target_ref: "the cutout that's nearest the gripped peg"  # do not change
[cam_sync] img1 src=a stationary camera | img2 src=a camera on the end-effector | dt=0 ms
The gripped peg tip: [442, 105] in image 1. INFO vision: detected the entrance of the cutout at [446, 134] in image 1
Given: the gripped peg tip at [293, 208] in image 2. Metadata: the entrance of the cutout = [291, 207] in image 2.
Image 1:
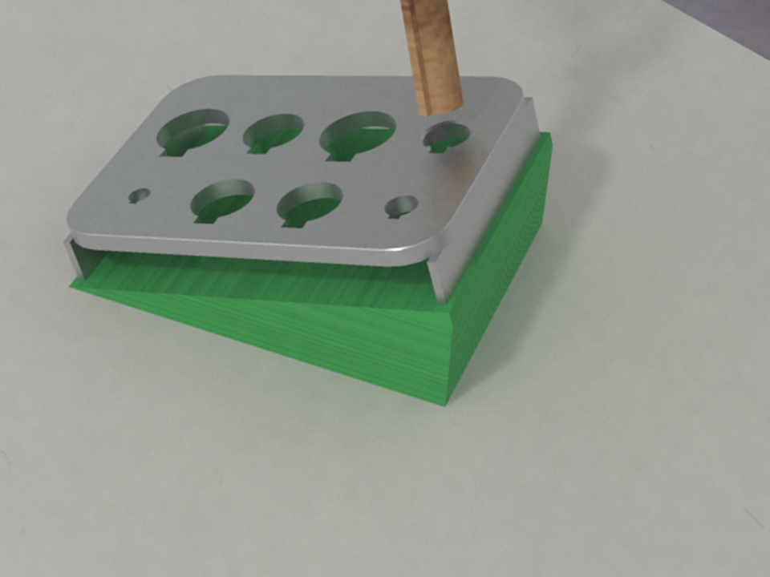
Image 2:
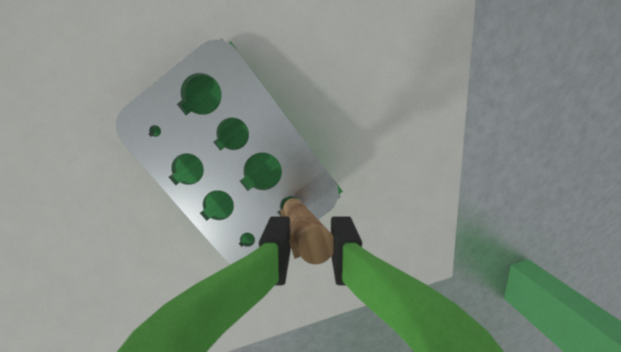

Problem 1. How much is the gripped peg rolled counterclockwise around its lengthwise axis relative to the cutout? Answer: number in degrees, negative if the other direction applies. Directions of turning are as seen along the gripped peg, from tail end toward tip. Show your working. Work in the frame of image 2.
Across its tip, its midline runs from [282, 212] to [304, 204]
Matched to the cutout, that would run from [284, 215] to [302, 200]
So it's rolled about 21° clockwise
Answer: -21
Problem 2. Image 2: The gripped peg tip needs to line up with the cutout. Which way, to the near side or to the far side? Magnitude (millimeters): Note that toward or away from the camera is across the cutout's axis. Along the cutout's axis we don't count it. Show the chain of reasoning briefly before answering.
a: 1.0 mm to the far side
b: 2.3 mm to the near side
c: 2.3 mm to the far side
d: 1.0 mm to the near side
Image 2: tip at [293, 208], cutout at [291, 207]
Image 1: tip at [442, 105], cutout at [446, 134]
Let g be the gap along the axis, d the offset away from image 2's camera, and s the offset to the right in image 2
s ≈ 2.1 mm
In image 2 it looks 0.6 mm out along the axis: 0.27 g + 0.96 d - 0.02 s = 0.6
In image 1 it looks 10.4 mm out along the axis: 0.86 g - 0.49 d + 0.16 s = 10.4
Solving: g = 10.4 mm, d = -2.3 mm
Answer: c
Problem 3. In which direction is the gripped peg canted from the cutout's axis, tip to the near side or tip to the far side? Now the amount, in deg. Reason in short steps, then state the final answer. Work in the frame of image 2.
Tip at [293, 208]
50 mm back along its center line: [303, 223]
If it were straight, that would be at [291, 233]
The difference has a component of 10.5 px to the near side
At about 1.73 px/mm, that's 10.5 / 1.73 = 6.1 mm
Its tail end leans asin(6.1 / 50) = 7° that way, so its tip points to the far side
Answer: 7° to the far side
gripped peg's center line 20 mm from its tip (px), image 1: [434, 53]
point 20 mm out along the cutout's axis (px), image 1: [434, 87]
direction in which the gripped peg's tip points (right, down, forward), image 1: [0.16, 0.88, 0.44]
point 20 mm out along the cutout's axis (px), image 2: [290, 214]
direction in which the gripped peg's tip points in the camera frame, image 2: [-0.17, -0.04, 0.98]
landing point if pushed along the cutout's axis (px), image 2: [293, 204]
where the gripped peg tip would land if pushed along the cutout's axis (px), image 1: [448, 130]
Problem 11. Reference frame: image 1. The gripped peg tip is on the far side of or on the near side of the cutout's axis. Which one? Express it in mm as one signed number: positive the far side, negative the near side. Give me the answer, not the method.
2.8
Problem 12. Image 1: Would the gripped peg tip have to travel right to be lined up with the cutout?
no
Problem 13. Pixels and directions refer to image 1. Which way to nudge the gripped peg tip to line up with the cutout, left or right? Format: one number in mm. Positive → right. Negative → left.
-1.3
